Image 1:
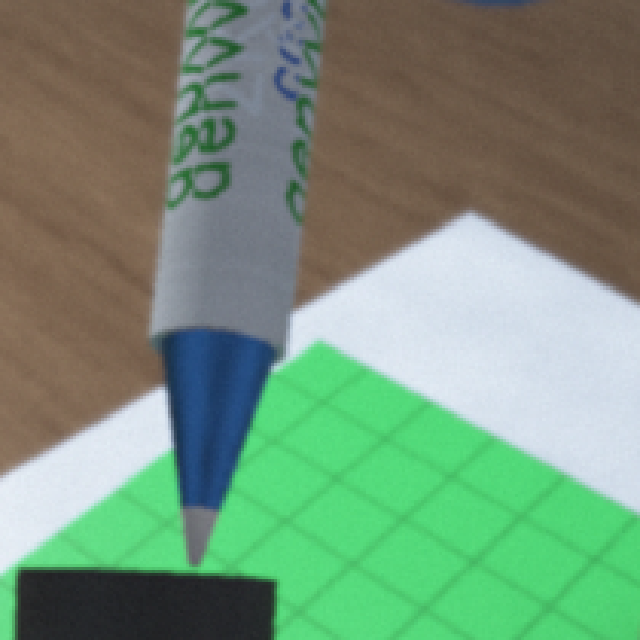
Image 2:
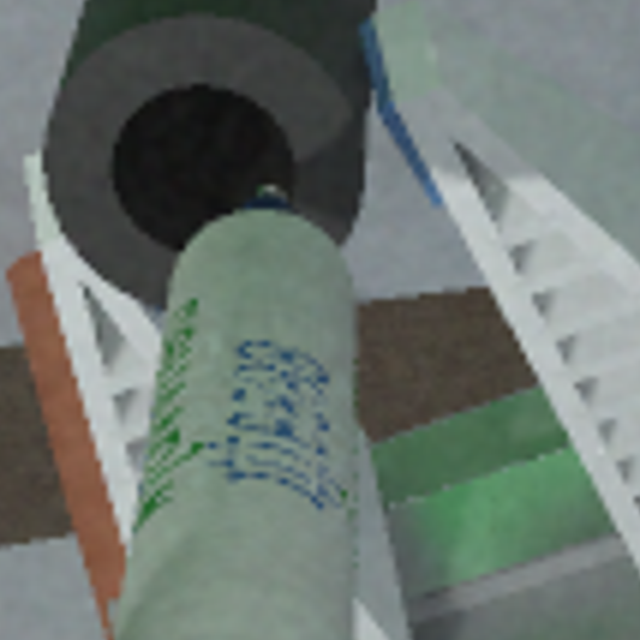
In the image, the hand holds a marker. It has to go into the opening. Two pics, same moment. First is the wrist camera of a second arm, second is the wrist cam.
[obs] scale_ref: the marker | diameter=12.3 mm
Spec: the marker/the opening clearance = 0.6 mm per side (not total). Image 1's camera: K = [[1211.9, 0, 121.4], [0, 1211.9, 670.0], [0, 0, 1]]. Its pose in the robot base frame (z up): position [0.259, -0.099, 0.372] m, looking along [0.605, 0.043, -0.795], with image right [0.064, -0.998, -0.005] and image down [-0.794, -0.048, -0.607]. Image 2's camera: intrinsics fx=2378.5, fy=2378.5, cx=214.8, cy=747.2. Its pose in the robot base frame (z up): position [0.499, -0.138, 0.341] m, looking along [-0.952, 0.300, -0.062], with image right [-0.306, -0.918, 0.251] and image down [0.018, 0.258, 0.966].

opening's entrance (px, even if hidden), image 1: (146, 574)
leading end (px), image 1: (194, 565)
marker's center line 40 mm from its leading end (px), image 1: (243, 123)
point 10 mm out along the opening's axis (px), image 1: (152, 464)
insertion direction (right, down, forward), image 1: [-0.05, 1.00, 0.04]
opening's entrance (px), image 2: (203, 172)
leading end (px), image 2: (270, 193)
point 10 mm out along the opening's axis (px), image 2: (192, 236)
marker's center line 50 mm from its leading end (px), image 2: (245, 516)
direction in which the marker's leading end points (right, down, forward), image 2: [0.05, -0.55, 0.83]
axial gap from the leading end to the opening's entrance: 0.09 cm
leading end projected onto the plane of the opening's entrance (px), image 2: (271, 187)
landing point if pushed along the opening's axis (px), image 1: (193, 575)
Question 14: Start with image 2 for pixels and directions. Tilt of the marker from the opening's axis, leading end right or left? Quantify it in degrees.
left, 1°
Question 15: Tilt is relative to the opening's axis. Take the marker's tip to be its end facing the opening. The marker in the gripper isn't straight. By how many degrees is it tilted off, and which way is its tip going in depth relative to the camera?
6°, tip away from the camera
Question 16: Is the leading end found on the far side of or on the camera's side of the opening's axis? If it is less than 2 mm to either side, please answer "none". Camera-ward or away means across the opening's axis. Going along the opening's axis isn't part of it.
none
